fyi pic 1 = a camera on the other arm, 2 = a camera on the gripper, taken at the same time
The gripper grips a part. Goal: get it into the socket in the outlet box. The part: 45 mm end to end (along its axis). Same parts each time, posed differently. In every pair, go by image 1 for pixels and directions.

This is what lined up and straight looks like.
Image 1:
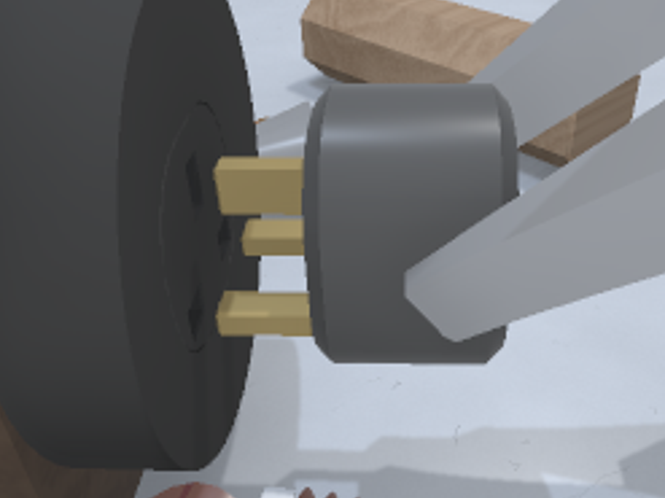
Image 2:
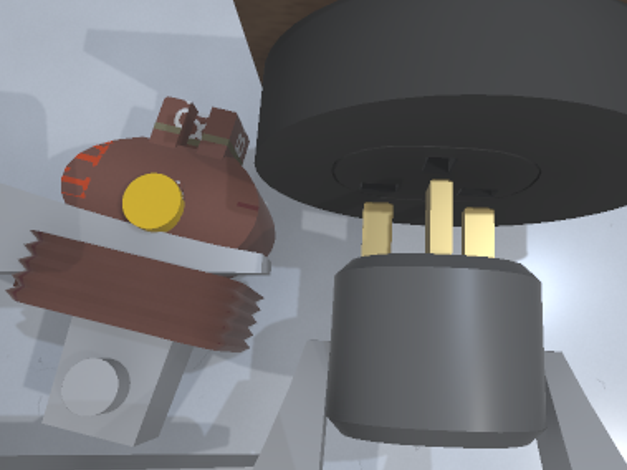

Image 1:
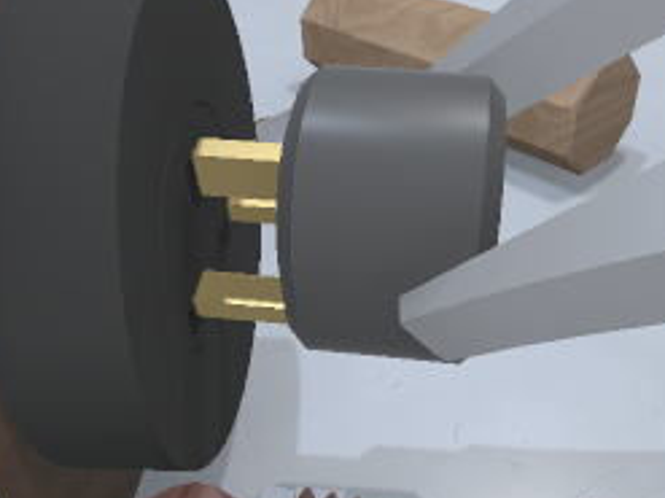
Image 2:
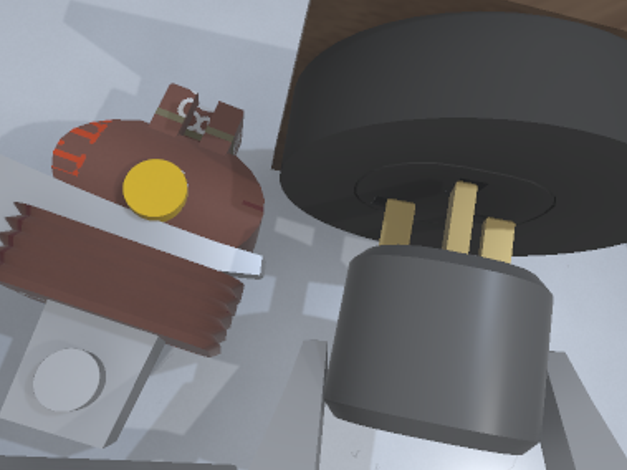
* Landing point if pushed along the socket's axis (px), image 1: (197, 202)

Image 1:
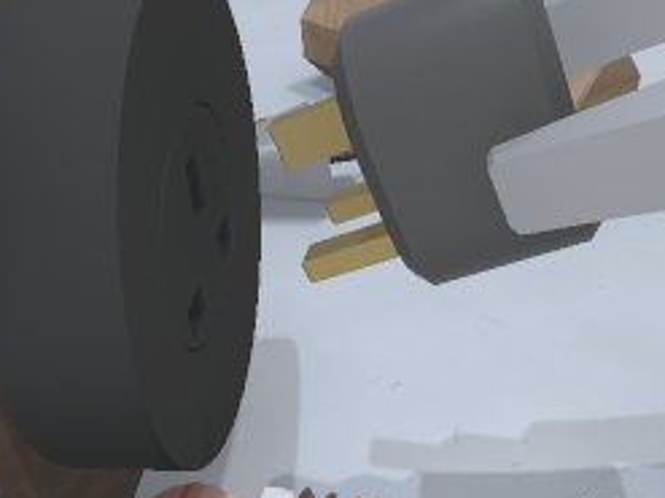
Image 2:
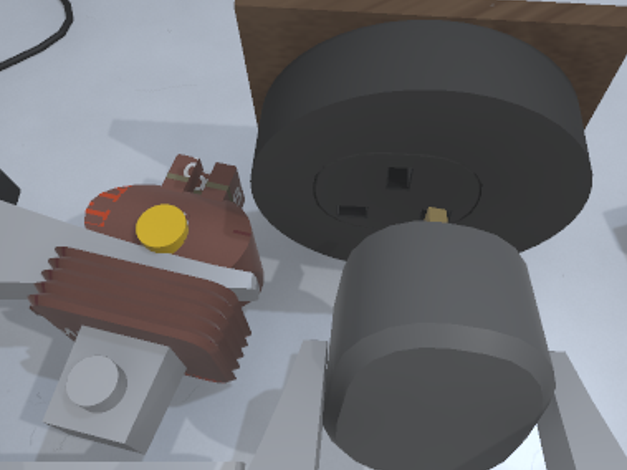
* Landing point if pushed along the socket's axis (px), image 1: (207, 186)

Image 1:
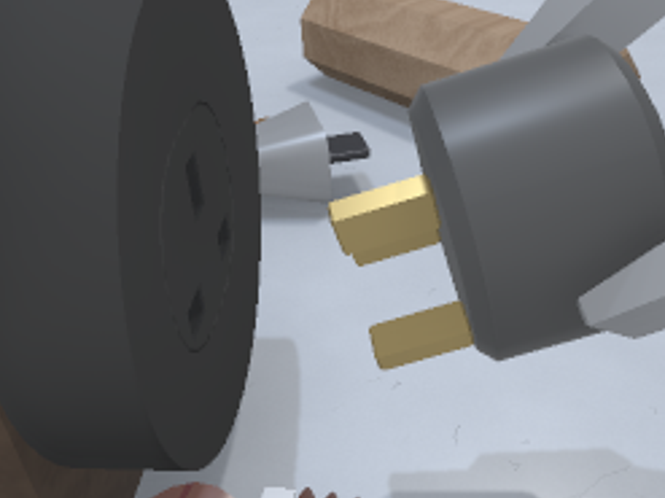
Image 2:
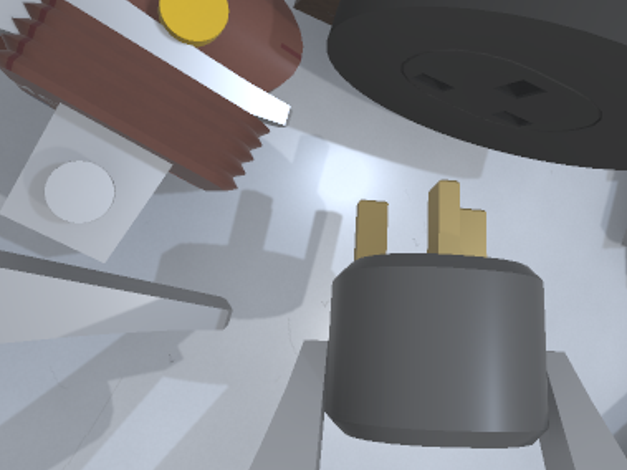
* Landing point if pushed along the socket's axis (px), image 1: (194, 259)
